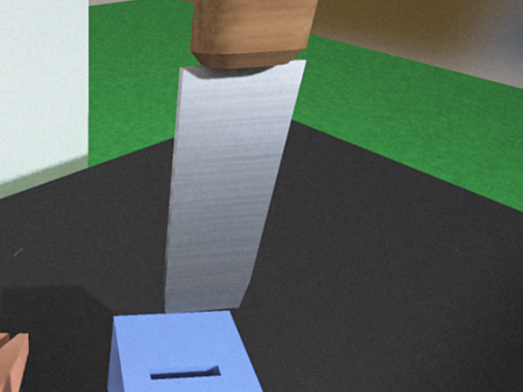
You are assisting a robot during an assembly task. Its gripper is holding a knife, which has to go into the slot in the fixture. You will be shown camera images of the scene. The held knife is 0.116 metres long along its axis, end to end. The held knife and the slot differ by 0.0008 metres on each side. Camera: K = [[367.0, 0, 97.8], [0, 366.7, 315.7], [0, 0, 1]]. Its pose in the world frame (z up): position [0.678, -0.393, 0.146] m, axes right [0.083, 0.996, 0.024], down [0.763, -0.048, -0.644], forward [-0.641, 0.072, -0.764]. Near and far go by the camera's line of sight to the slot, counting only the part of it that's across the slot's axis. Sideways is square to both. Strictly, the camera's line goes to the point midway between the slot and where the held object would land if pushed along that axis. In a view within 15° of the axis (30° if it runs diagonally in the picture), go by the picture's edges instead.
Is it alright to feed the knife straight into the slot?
Not yet. Tilt the knife's tail end 8° right and 8° towards the camera, pivoting on its tip. Move the knife 1.7 mm right and 0.7 mm towards the camera. Then slide it straight in.
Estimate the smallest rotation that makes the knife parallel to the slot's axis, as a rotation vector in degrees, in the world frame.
[-3, 11, 0]
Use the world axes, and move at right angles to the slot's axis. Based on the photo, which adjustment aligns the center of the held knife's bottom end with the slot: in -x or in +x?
+x
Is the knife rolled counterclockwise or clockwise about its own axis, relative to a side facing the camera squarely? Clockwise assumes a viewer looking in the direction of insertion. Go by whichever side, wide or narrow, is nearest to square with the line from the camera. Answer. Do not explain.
Counterclockwise
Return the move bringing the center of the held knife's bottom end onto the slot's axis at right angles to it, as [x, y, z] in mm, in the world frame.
[1.4, 1.2, 0.0]
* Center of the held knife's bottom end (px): (201, 309)
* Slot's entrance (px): (185, 372)
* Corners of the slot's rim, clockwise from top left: (148, 369), (217, 364), (221, 375), (151, 380)
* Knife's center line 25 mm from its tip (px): (217, 215)
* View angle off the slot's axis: 34°
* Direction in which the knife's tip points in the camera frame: [0.05, 0.77, 0.63]
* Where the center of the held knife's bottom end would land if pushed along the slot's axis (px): (180, 368)
